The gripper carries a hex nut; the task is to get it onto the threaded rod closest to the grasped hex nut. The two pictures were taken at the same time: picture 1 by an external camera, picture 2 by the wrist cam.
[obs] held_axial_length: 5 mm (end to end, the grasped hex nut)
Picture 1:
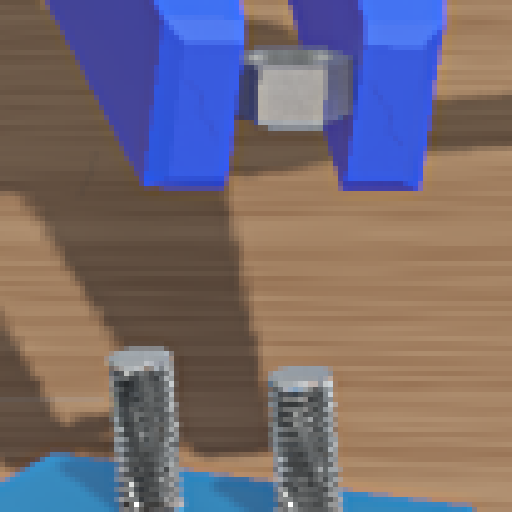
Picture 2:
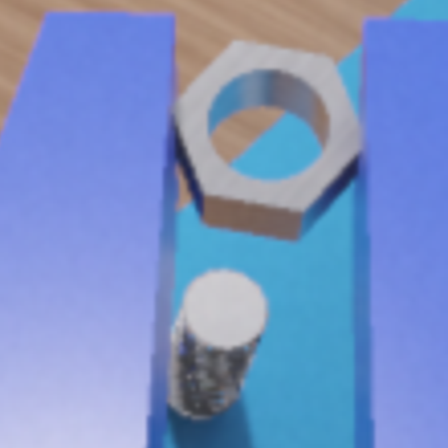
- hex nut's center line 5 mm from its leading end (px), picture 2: [268, 124]
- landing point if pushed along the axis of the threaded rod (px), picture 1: [308, 374]
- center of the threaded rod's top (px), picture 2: [225, 309]
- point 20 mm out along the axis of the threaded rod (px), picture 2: [268, 186]
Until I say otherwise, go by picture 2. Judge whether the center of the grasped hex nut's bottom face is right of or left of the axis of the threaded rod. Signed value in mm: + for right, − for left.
-0.7
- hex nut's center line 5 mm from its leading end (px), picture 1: [291, 58]
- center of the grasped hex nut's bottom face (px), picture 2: [263, 160]
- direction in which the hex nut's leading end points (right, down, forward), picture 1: [0.01, 0.96, 0.28]
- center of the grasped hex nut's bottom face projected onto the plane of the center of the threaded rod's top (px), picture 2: [214, 307]
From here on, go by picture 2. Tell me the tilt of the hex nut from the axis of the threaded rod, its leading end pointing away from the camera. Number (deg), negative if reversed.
3
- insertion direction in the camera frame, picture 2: [-0.13, 0.42, 0.90]
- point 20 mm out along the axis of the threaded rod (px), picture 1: [284, 153]
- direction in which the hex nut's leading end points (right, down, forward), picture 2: [-0.05, 0.40, 0.92]
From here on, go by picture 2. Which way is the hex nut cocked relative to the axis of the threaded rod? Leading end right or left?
right
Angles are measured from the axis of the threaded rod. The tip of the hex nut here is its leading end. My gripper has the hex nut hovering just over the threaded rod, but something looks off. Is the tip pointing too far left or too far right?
Too far right.
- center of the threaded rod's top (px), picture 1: [299, 374]
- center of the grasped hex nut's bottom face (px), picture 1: [290, 116]
